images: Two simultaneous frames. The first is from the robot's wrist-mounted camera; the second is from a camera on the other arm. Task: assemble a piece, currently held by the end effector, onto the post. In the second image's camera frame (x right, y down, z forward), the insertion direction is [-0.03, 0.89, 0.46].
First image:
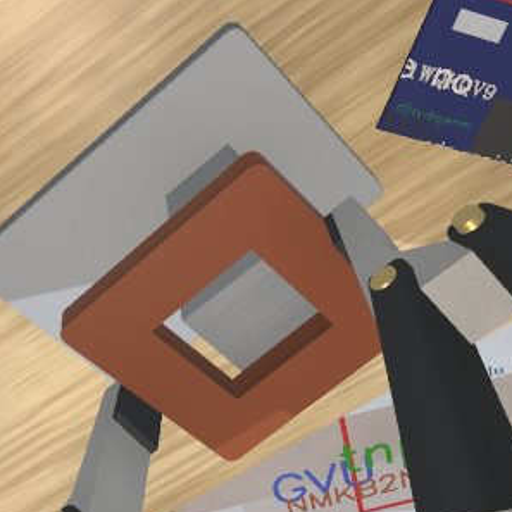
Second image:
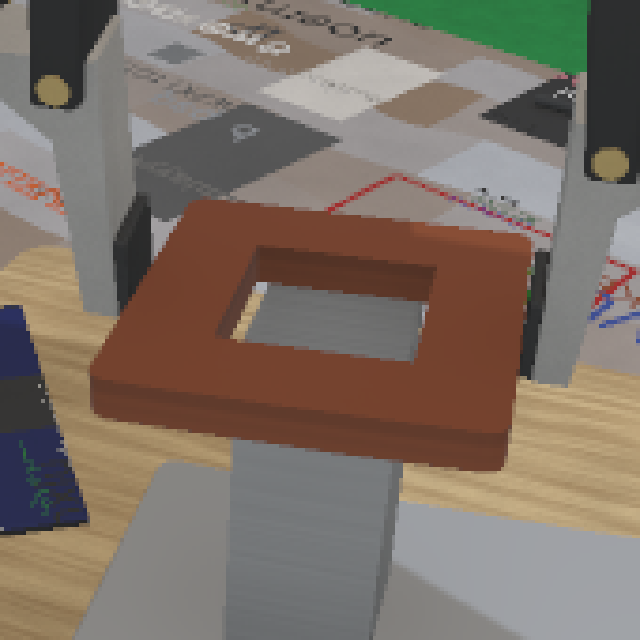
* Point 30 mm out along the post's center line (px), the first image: (285, 418)
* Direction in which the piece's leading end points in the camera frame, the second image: [-0.01, 0.89, 0.45]
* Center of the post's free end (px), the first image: (258, 320)
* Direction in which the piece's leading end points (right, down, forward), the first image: [-0.10, -0.42, 0.90]
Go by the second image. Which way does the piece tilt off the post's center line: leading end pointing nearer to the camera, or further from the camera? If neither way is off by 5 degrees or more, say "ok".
ok
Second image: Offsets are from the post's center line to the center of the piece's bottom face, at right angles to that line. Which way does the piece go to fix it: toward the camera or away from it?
Away from the camera, 7 mm.
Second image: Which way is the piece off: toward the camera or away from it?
Toward the camera, 7 mm.
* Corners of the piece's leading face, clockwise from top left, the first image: (56, 316), (252, 145), (410, 303), (226, 442)
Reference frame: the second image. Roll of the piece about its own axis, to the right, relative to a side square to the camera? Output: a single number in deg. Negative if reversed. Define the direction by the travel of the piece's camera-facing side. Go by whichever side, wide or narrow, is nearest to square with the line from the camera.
-9
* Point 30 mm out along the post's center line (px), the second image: (347, 150)
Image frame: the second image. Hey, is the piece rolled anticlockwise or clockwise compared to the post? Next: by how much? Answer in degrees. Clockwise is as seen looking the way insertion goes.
1 degree anticlockwise
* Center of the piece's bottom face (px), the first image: (238, 309)
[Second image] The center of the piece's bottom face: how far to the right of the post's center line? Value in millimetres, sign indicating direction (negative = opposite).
-1
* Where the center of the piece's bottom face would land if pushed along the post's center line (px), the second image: (327, 350)
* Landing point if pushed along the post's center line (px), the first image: (236, 303)
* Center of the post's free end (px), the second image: (333, 326)
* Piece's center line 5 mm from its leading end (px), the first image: (242, 323)
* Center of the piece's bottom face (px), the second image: (328, 338)
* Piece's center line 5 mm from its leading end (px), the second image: (330, 309)
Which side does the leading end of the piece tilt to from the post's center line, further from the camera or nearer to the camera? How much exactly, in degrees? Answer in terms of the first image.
0 degrees
